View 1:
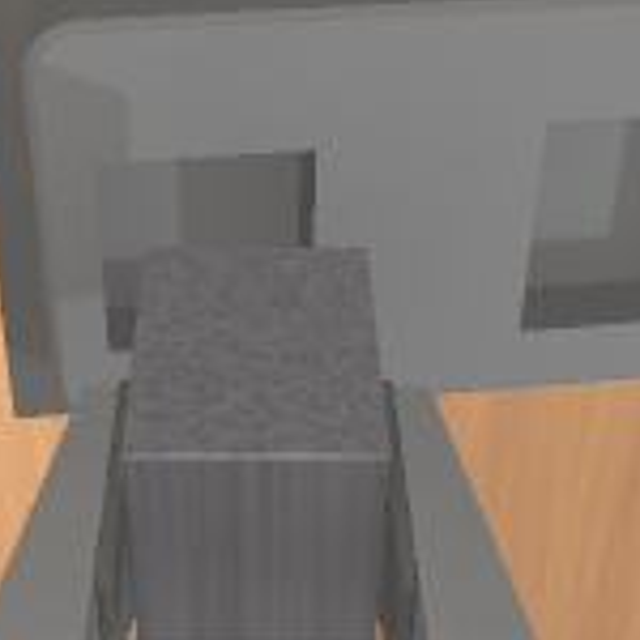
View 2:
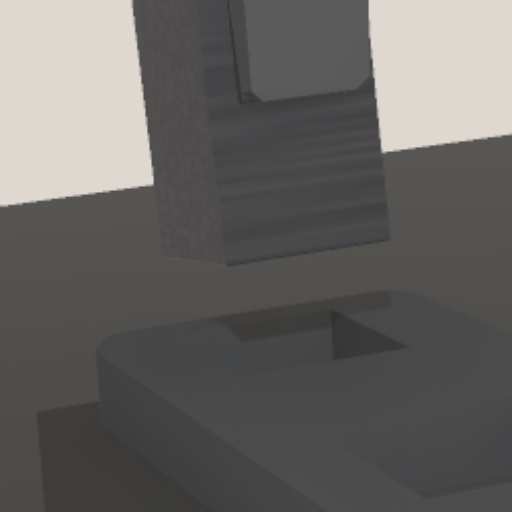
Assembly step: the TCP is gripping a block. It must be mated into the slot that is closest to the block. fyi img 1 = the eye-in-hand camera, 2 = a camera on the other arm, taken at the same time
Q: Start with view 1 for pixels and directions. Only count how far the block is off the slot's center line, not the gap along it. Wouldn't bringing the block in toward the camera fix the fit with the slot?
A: Yes
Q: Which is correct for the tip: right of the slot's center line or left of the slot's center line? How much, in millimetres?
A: 2.9 mm right
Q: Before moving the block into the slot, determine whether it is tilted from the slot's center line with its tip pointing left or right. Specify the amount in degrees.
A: 8° right
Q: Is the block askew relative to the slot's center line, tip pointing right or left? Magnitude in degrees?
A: 8° right
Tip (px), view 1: (256, 339)
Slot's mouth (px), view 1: (208, 255)
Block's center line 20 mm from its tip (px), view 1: (256, 448)
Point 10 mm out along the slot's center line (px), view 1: (219, 299)
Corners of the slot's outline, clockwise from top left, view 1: (94, 163), (316, 149), (310, 337), (108, 353)
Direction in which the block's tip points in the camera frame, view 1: [0.00, -0.63, 0.77]
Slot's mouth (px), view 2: (288, 341)
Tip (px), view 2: (274, 249)
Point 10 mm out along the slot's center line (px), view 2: (284, 270)
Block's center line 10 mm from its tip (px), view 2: (265, 175)
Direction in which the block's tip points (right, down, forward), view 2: [0.12, 0.98, 0.18]
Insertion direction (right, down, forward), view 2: [0.06, 0.95, 0.31]
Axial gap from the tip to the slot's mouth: 14.1 mm
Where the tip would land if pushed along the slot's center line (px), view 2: (279, 350)
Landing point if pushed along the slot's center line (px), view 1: (239, 275)
